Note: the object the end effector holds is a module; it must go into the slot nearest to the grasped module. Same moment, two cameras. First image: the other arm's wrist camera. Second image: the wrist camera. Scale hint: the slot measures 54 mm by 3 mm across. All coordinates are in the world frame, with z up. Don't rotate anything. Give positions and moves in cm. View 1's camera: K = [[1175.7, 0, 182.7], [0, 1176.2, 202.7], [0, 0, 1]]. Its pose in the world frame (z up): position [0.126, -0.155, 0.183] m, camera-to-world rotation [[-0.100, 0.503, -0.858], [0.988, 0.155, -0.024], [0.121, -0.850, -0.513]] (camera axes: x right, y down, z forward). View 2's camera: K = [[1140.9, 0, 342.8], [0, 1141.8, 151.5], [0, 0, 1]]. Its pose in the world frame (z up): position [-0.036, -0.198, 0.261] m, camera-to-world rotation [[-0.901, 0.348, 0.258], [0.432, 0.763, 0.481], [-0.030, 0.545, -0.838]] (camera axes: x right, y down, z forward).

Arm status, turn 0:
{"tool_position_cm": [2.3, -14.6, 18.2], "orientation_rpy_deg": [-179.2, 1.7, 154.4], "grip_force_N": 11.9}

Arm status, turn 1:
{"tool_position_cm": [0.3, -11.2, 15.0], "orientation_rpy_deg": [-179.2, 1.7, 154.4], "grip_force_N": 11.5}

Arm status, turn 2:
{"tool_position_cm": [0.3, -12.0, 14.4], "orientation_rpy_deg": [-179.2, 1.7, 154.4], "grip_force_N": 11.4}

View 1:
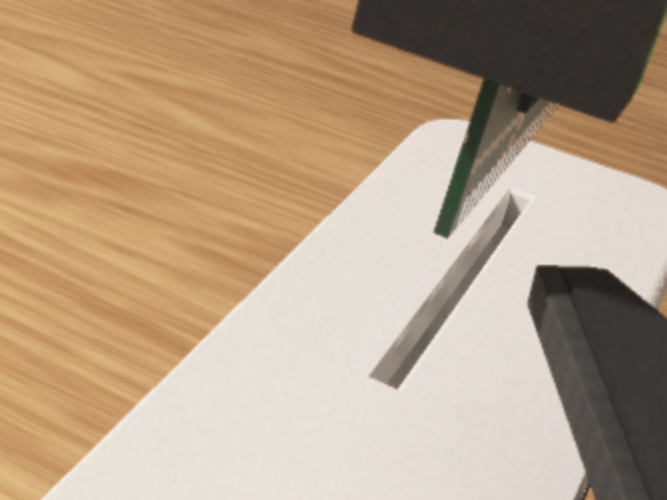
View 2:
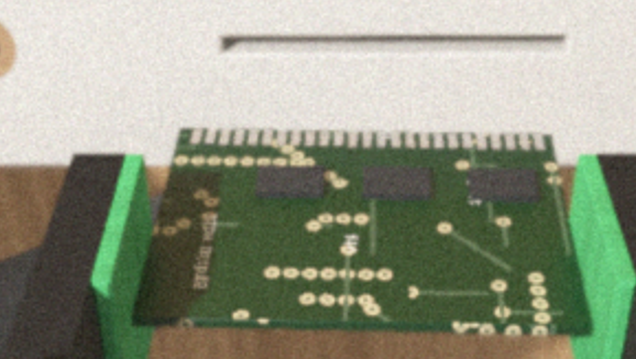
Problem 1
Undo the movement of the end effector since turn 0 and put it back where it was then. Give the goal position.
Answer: [2.3, -14.6, 18.2]
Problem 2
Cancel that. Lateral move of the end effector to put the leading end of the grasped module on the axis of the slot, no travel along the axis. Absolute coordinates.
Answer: [-0.2, -12.1, 14.4]
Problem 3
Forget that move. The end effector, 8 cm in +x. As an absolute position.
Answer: [8.3, -12.0, 14.4]
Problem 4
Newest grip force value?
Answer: 11.4 N
